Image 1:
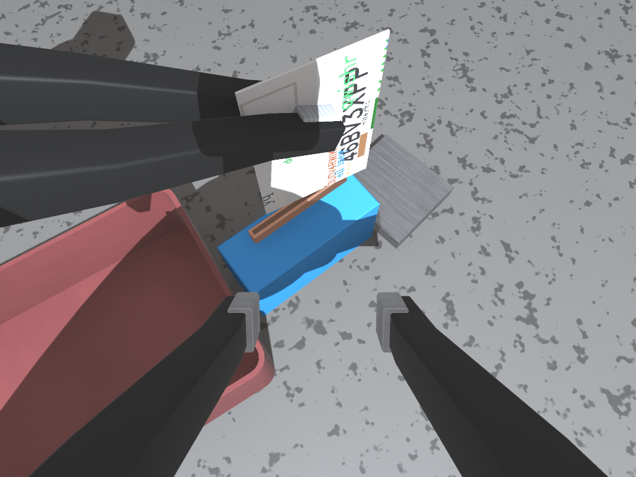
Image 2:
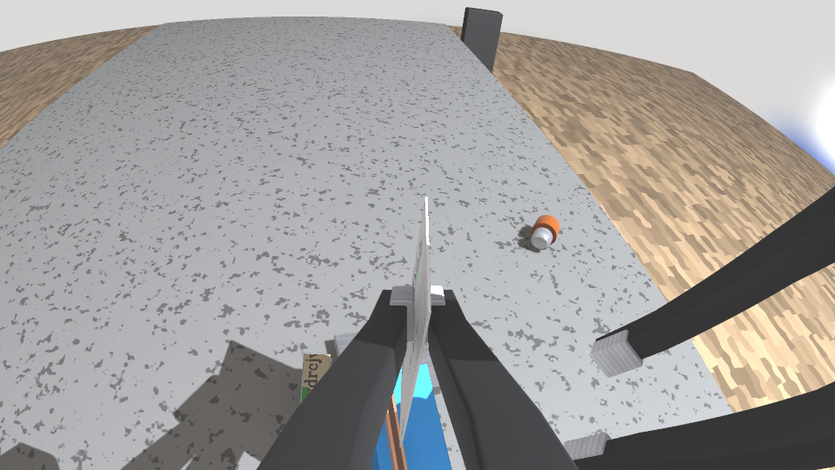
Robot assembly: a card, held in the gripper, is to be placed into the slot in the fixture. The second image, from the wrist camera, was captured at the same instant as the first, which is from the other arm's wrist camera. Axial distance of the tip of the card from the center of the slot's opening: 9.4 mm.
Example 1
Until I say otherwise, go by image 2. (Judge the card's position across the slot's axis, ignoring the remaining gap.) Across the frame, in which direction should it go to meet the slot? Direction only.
left
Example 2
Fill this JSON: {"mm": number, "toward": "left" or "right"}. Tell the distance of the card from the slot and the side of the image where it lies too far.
{"mm": 2, "toward": "right"}
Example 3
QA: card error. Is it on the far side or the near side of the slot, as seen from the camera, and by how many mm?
Far side, 9 mm
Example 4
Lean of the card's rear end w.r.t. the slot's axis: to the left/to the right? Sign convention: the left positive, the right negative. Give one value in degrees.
0
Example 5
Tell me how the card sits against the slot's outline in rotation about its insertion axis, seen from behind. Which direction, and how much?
Clockwise, 10 degrees
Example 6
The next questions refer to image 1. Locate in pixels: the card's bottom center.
(316, 190)
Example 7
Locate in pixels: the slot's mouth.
(298, 201)
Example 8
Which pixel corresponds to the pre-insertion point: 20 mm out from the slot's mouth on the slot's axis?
(296, 181)
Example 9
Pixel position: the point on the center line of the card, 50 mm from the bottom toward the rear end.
(315, 128)
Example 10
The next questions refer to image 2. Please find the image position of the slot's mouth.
(392, 419)
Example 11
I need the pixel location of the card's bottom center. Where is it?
(401, 393)
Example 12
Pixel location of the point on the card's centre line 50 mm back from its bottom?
(414, 321)
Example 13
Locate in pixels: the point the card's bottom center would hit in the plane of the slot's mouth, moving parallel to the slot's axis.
(400, 403)
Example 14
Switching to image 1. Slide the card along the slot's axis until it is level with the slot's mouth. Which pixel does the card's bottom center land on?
(317, 199)
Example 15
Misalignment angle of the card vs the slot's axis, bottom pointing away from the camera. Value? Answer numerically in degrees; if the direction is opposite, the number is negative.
0
